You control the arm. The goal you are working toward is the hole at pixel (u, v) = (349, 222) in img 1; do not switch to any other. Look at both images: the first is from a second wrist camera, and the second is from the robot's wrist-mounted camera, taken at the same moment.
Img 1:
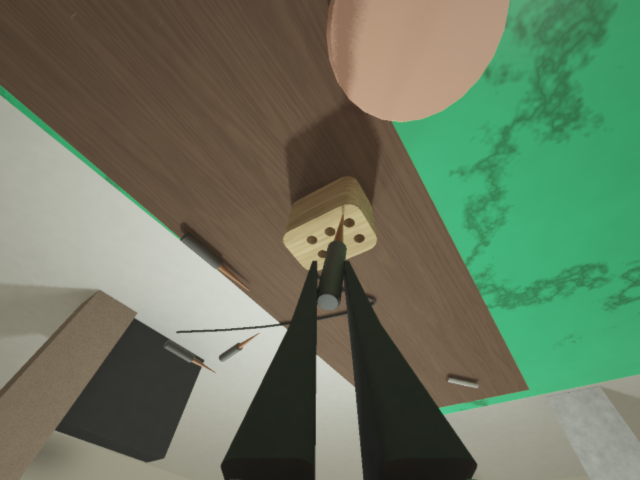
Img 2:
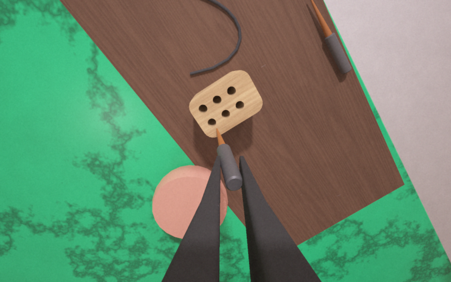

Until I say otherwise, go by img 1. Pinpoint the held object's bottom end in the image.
(343, 215)

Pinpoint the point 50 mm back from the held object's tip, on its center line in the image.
(335, 257)

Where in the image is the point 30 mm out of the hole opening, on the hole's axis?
(350, 252)

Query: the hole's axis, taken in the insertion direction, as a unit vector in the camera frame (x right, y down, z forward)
[0.06, -0.60, 0.80]

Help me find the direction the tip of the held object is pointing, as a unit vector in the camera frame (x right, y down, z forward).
[0.14, -0.49, 0.86]

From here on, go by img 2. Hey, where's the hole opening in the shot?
(211, 122)

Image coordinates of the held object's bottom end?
(216, 128)

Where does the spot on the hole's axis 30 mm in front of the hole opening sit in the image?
(212, 131)

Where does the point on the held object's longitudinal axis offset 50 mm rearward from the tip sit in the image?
(225, 155)

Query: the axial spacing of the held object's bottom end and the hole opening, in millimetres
0 mm

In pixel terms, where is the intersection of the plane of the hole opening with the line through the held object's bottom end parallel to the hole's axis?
(216, 128)

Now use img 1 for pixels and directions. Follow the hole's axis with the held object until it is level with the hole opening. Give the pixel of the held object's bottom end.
(343, 215)

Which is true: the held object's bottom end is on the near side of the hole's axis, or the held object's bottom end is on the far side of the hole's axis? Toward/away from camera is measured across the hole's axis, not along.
Near side

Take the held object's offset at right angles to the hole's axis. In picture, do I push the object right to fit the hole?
Yes

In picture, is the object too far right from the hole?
No

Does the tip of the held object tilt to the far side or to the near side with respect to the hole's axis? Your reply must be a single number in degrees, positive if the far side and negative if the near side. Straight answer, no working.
8

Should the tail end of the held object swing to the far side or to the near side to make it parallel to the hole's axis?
Far side

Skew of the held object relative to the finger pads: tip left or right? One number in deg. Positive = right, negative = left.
8

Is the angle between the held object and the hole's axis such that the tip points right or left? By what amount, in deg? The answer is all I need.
Right, 4°

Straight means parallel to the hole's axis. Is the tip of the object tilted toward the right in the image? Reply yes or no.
yes

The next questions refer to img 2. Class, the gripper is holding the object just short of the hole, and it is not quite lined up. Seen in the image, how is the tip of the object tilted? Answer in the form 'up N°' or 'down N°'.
up 7°

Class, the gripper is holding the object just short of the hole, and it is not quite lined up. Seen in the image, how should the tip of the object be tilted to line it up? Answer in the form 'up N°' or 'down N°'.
down 7°
